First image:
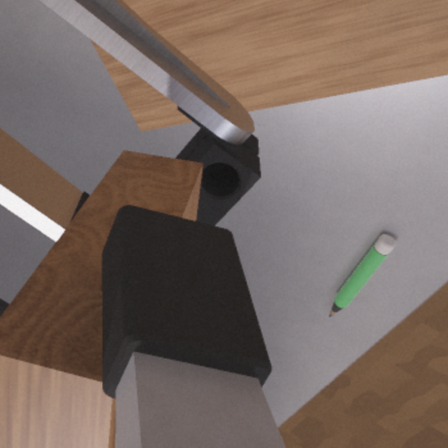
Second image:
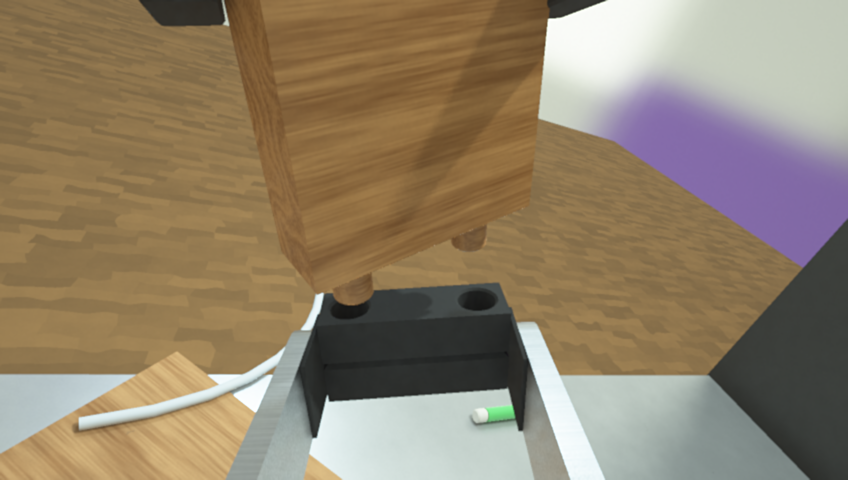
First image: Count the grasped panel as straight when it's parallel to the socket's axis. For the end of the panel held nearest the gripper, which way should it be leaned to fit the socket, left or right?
right
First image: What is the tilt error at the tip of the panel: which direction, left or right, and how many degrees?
Right, 6°
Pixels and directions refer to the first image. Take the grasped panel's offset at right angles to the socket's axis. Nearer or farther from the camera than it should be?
nearer
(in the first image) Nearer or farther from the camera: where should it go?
farther
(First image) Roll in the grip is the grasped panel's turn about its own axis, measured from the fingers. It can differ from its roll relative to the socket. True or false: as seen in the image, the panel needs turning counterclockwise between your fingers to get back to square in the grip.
False
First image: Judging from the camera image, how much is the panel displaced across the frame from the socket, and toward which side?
3.8 mm toward the left
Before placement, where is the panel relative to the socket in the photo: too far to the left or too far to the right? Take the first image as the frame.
It's too far to the left.
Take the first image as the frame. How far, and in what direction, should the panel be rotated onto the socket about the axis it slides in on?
31 degrees clockwise
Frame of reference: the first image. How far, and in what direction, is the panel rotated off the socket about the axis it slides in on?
31 degrees counterclockwise
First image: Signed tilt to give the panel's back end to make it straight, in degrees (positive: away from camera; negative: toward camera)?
+4°
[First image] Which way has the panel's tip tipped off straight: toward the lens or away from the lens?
Away from the lens, by 4°.
